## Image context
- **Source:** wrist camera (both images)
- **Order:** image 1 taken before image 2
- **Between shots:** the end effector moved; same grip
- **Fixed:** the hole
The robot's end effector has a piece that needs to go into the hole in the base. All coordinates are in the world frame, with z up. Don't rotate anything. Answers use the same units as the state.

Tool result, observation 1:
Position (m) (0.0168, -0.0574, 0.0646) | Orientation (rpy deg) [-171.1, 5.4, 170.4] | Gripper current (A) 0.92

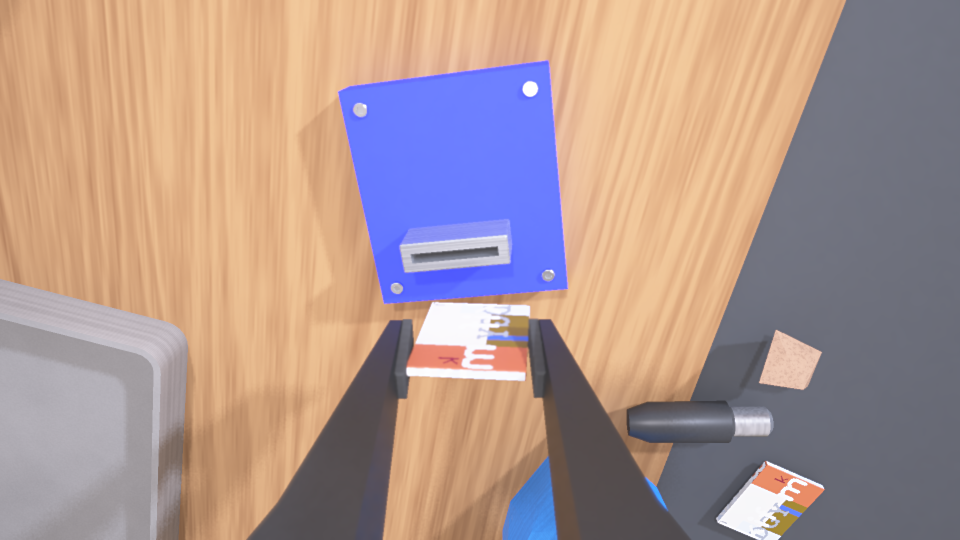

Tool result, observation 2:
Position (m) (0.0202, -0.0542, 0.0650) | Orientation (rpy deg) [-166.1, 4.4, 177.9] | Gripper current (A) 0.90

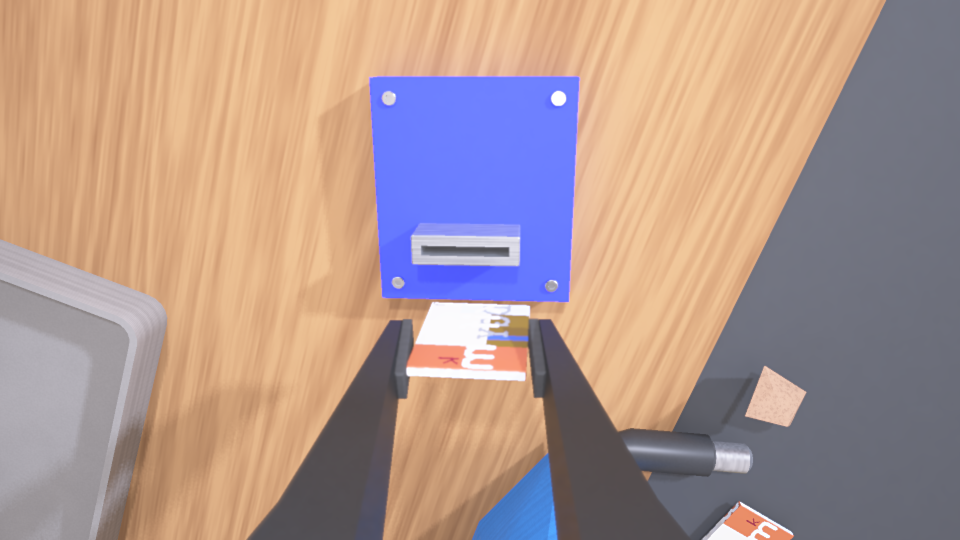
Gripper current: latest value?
0.90 A
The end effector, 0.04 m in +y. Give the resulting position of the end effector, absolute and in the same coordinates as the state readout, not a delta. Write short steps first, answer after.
Now at (0.0202, -0.0542, 0.0650)
Move by (0.0000, 0.0400, 0.0000)
x: 0.0202 + 0.0000 = 0.0202
y: -0.0542 + 0.0400 = -0.0142
z: 0.0650 + 0.0000 = 0.0650
=> (0.0202, -0.0142, 0.0650)
